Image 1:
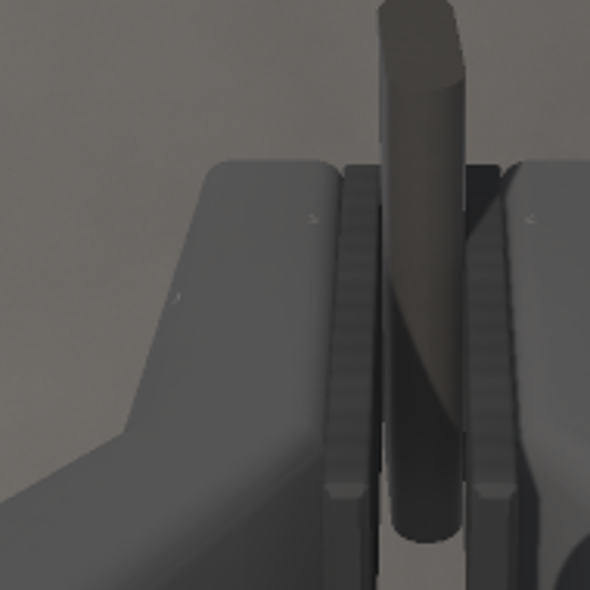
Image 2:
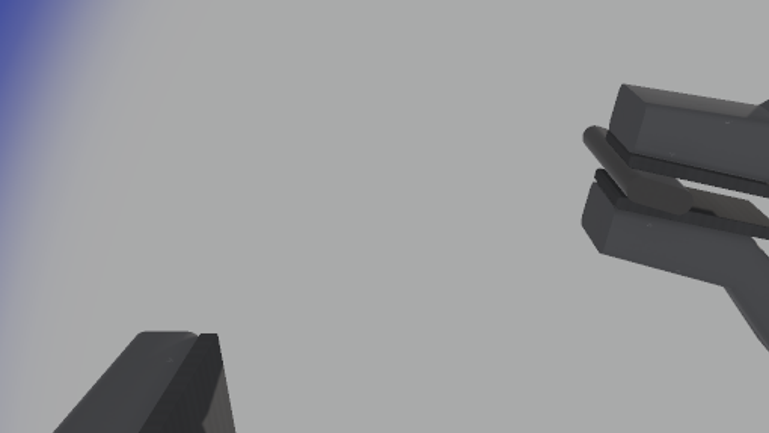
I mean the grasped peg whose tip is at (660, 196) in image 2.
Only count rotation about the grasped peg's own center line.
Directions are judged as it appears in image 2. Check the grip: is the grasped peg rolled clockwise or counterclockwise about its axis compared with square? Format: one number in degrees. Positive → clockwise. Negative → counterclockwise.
4
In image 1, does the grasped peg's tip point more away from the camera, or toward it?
Away
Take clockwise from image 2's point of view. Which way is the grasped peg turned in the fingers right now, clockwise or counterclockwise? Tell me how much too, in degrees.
Clockwise, 4°
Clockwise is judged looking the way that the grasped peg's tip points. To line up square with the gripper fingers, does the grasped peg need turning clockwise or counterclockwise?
Clockwise
